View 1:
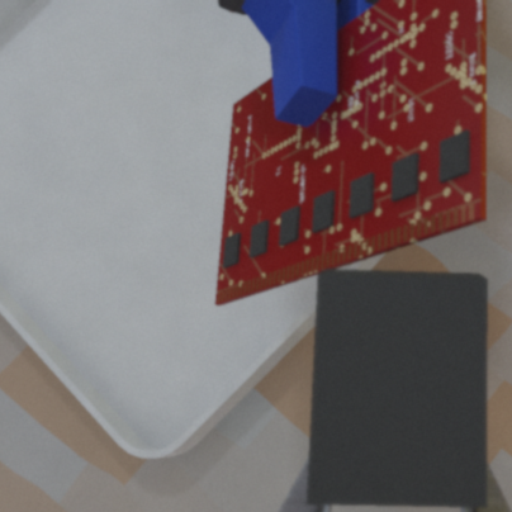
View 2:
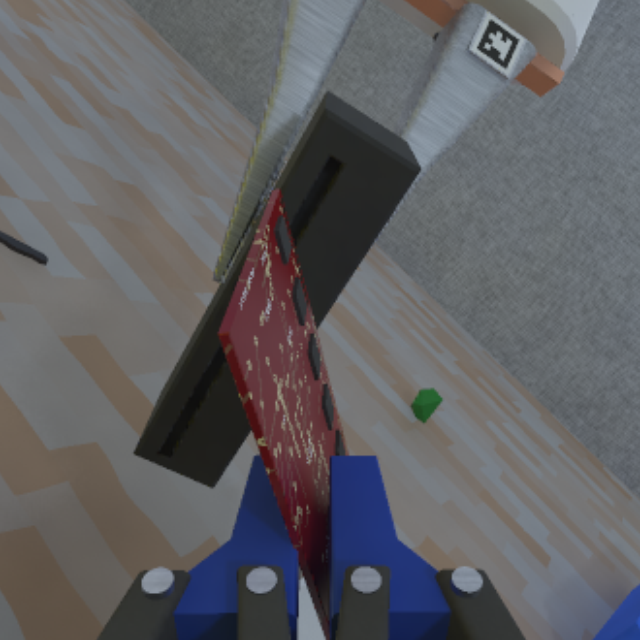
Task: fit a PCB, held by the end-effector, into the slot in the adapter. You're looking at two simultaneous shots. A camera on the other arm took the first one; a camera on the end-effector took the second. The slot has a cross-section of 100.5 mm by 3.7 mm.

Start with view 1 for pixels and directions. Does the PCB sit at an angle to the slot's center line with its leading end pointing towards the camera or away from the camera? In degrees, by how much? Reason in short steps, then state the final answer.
Leading end at (322, 271)
30 mm back along its center line: (329, 154)
If it were straight, that would be at (328, 151)
The difference has a component of 2.6 px away from the camera
At about 1.71 px/mm, that's 2.6 / 1.71 = 1.5 mm
Its tail end leans asin(1.5 / 30) = 3° that way, so its leading end points towards the camera
=> 3° towards
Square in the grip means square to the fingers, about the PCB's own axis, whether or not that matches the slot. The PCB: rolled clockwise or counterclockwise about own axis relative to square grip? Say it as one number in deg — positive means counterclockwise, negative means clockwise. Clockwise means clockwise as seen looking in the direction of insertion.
13
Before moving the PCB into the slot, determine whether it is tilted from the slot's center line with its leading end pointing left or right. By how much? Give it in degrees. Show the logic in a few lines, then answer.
Leading end at (322, 271)
30 mm back along its center line: (329, 154)
If it were straight, that would be at (328, 151)
The difference has a component of 0.5 px right
At about 4.15 px/mm, that's 0.5 / 4.15 = 0.1 mm
Its tail end leans asin(0.1 / 30) = 0° that way
=> 0°
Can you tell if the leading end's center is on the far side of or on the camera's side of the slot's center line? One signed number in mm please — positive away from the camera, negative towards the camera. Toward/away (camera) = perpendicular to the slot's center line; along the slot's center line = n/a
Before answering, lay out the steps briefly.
View 1: leading end at (322, 271), slot at (422, 331)
View 2: leading end at (325, 376), slot at (240, 326)
Let g be the gap along the axis, d the offset away from view 1's camera, and s the offset to the right in view 1
s ≈ -23.8 mm
In view 1 it looks 13.4 mm out along the axis: 0.99 g - 0.16 d - 0.01 s = 13.4
In view 2 it looks 6.0 mm out along the axis: 0.47 g + 0.87 d - 0.15 s = 6.0
Solving: g = 12.6 mm, d = -4.0 mm
=> -4.0
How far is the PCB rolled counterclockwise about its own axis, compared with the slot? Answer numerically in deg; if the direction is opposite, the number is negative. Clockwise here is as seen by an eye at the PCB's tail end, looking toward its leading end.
43
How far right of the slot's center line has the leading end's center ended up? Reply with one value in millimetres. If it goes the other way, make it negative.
-23.8
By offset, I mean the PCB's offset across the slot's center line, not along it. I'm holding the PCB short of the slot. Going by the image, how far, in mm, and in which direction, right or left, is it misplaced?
23.8 mm, left
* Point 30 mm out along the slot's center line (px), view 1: (424, 210)
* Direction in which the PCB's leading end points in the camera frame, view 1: [-0.02, 0.97, -0.23]
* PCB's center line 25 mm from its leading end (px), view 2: (321, 439)
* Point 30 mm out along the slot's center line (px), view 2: (222, 386)
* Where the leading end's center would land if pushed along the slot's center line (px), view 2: (326, 352)
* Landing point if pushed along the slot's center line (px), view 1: (320, 325)
